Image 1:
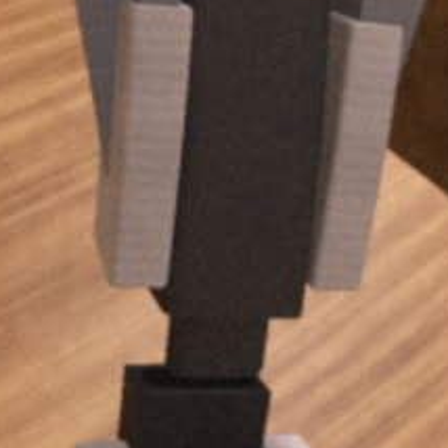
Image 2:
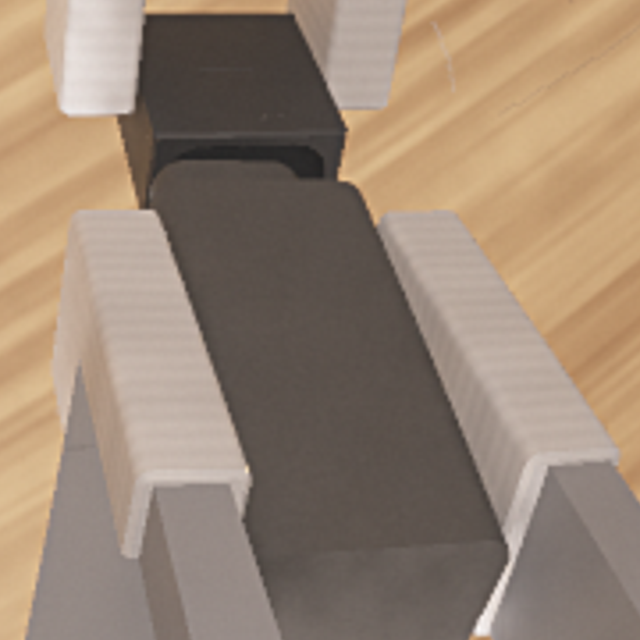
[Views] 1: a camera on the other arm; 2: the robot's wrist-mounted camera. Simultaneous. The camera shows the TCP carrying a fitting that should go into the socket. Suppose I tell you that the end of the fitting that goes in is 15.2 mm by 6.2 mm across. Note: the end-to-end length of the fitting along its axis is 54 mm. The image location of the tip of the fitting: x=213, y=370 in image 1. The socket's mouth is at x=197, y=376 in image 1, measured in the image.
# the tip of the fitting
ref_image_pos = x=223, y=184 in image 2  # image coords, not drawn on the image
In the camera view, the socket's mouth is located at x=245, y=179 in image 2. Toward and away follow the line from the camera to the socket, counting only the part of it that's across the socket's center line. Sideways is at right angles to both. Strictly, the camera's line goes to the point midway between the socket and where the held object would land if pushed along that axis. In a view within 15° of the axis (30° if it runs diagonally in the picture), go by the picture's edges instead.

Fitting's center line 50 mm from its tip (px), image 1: x=242, y=25
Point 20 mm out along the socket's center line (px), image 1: x=210, y=244
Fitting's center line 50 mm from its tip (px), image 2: x=343, y=577
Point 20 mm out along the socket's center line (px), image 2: x=289, y=309
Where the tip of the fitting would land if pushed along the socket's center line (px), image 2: x=222, y=179
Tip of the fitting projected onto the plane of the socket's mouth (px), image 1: x=212, y=376
